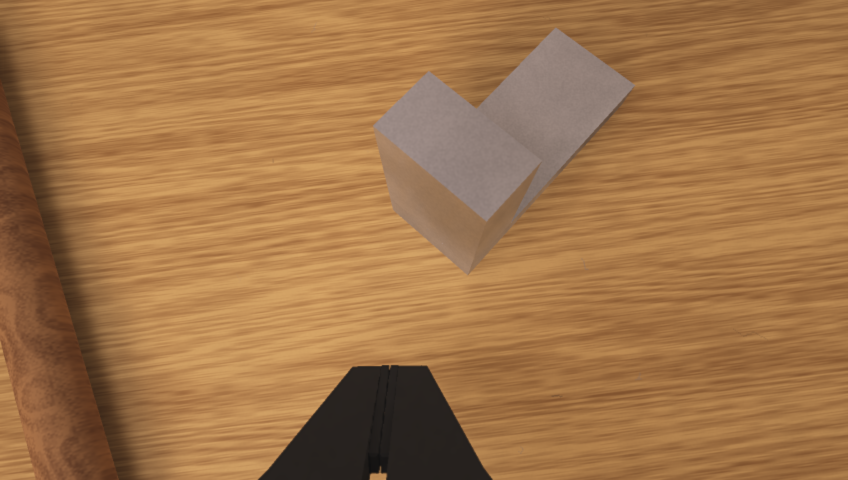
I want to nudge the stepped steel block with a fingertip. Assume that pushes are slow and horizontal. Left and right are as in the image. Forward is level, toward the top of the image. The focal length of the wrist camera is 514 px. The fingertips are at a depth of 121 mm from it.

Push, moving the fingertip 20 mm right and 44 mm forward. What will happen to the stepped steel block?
It slides along with almost no turn.

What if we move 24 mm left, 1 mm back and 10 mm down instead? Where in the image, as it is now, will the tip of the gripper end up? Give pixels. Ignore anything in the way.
(300, 376)

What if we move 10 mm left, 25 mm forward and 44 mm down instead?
(371, 296)

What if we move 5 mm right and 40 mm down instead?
(416, 373)

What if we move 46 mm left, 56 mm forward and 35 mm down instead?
(261, 197)

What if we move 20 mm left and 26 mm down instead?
(327, 373)

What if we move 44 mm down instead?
(401, 373)

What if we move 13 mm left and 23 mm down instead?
(351, 373)
